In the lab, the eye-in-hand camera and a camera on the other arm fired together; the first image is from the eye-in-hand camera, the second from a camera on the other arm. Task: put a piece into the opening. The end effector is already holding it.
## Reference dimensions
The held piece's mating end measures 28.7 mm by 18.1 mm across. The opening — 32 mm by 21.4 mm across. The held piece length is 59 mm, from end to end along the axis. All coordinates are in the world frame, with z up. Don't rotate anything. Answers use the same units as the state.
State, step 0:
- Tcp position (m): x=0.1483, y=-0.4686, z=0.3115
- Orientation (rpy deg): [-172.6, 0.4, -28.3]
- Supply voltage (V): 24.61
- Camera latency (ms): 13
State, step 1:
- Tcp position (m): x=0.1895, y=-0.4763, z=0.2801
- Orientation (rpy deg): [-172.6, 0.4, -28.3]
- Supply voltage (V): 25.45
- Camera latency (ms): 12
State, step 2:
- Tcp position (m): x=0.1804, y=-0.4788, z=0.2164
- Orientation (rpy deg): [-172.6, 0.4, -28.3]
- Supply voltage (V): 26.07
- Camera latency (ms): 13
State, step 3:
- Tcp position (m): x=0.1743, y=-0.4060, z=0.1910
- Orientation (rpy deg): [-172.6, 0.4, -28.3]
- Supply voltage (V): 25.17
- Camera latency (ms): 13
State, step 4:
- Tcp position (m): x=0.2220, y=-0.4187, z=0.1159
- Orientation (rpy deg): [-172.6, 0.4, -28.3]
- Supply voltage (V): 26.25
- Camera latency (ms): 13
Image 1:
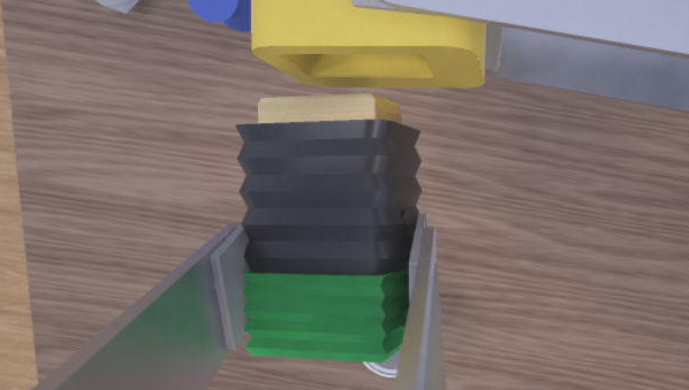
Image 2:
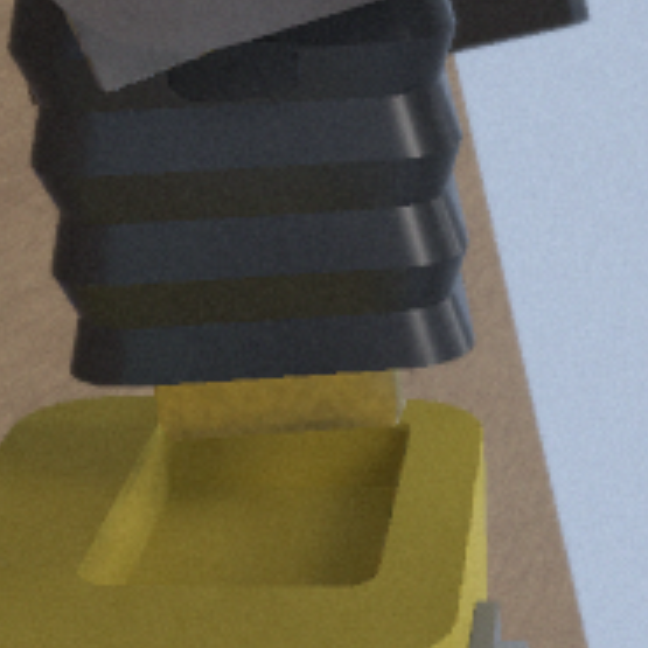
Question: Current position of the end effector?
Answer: x=0.2220, y=-0.4187, z=0.1159
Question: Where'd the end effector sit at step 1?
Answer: x=0.1895, y=-0.4763, z=0.2801
